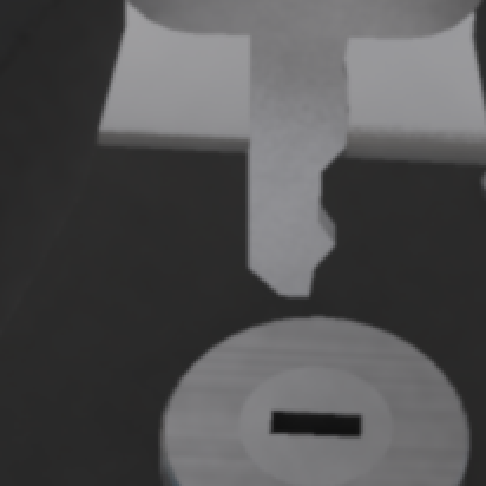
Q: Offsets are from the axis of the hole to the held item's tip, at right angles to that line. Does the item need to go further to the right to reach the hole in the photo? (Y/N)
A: Y
